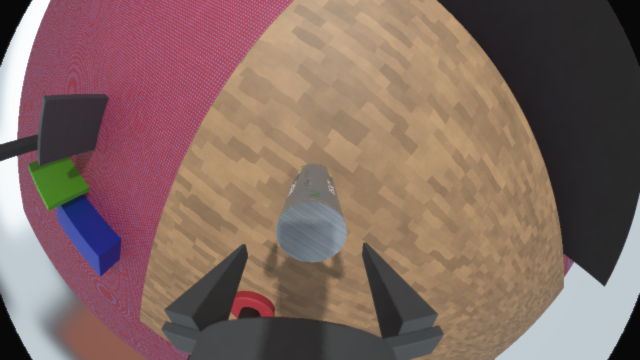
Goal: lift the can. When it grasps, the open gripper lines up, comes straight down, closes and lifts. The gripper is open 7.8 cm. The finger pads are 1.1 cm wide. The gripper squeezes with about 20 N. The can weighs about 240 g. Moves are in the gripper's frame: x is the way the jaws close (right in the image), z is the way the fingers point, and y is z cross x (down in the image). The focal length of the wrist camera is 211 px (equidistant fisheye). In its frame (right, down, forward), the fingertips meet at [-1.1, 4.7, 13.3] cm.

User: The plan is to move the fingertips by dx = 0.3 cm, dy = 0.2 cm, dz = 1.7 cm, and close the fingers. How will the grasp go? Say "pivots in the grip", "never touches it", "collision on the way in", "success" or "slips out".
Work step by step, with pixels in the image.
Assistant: Open fingertips: [258, 240] and [362, 238]
Their height above the table: 13.8 cm
Way in: clear.
Between the pads: nothing. They close 0.4 cm short of it.
Answer: never touches it

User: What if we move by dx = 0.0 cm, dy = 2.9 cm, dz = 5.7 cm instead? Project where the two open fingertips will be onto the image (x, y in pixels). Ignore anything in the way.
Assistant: [268, 241] and [348, 239]

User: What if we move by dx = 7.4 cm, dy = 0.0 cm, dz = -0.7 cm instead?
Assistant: [359, 255] and [459, 241]

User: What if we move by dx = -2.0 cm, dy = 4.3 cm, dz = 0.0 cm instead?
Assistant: [234, 290] and [332, 294]

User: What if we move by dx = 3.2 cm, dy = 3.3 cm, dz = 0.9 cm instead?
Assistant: [297, 278] and [395, 271]
